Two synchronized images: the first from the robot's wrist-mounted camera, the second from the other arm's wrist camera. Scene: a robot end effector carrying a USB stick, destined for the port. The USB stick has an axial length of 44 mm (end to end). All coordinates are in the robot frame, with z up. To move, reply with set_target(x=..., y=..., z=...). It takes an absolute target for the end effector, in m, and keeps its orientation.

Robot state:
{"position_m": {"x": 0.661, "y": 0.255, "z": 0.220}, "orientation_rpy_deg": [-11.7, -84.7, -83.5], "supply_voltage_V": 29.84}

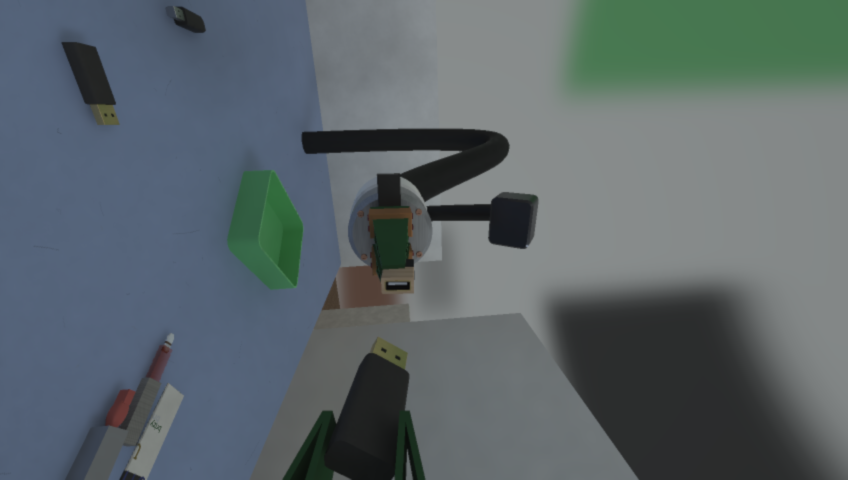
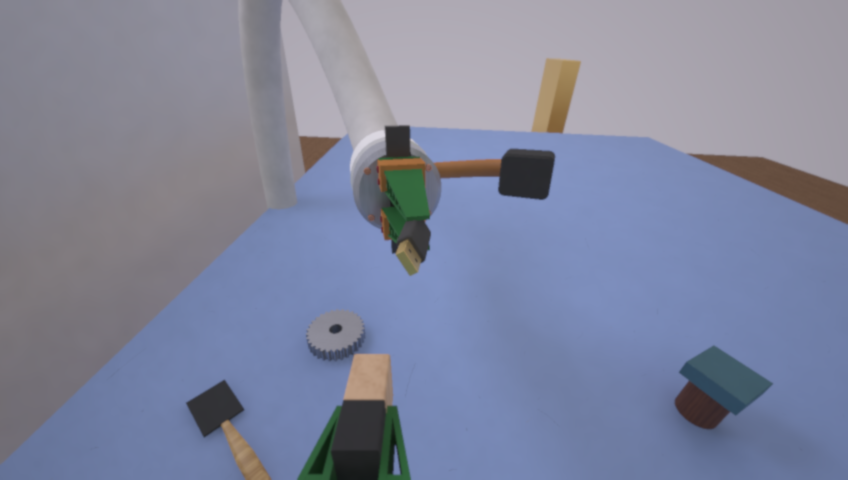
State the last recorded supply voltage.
29.84 V
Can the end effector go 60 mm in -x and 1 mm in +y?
set_target(x=0.601, y=0.256, z=0.220)
